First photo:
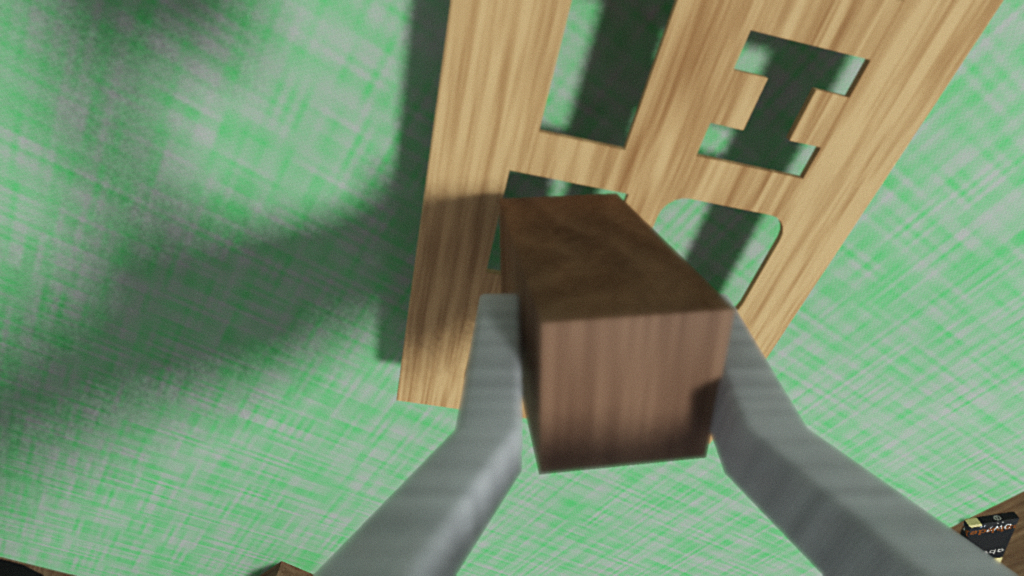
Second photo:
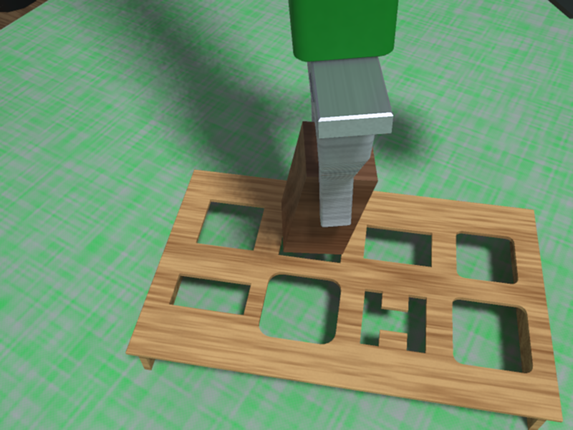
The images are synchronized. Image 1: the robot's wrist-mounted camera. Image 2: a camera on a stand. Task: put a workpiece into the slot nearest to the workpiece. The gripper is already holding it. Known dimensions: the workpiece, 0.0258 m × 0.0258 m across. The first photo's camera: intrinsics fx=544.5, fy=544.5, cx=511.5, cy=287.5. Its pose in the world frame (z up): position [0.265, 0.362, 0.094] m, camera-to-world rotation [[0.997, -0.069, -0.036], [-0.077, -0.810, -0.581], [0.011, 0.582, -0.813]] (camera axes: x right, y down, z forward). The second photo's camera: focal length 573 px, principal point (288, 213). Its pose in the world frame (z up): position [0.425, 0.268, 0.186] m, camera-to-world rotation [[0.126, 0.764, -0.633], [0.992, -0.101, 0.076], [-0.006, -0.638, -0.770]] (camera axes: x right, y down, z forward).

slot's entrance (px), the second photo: (313, 234)

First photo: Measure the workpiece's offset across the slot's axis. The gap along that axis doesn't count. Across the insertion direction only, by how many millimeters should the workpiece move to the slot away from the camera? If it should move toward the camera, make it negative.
-1.2 mm

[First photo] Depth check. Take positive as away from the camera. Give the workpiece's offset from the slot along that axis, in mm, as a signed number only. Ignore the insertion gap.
+1.2
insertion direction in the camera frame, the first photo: [-0.01, -0.58, 0.81]
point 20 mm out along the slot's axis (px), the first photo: (561, 284)
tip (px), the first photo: (556, 251)
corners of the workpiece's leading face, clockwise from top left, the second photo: (281, 201), (337, 205), (342, 254), (283, 252)
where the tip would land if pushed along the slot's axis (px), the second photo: (311, 235)
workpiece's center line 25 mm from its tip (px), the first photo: (583, 302)
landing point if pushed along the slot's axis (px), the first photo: (555, 239)
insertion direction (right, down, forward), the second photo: [0.01, 0.64, 0.77]

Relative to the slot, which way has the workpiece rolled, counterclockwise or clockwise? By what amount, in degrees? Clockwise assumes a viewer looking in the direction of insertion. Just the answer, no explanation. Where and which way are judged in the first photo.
counterclockwise, 12 degrees

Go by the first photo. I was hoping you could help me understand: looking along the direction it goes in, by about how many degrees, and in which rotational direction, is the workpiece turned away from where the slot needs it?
12° counterclockwise
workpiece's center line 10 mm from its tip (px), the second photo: (315, 215)
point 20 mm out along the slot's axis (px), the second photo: (314, 205)
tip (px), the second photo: (311, 227)
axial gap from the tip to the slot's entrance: 5.3 mm

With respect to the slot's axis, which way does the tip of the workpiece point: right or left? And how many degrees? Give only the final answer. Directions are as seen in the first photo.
left, 8 degrees

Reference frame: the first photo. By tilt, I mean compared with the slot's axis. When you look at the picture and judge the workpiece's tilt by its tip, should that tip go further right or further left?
The tip should go further right.
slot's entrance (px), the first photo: (554, 235)
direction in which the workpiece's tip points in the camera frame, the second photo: [-0.16, 0.55, 0.82]
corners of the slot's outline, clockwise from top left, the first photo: (509, 170), (628, 193), (592, 290), (485, 272)

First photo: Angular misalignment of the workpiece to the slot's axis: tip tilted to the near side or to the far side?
far side

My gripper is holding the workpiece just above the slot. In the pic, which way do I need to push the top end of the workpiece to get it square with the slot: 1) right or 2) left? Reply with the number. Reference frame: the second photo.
2

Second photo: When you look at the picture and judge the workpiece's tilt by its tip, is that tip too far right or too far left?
The tip is too far left.
